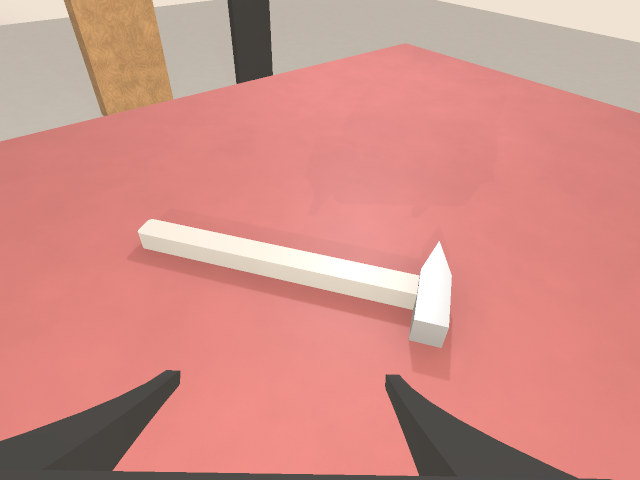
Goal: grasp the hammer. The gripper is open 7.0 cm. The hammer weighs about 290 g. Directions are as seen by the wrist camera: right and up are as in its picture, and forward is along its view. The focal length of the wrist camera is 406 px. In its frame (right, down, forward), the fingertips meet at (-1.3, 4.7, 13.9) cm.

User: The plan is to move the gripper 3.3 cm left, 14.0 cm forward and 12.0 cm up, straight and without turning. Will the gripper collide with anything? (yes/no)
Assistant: no
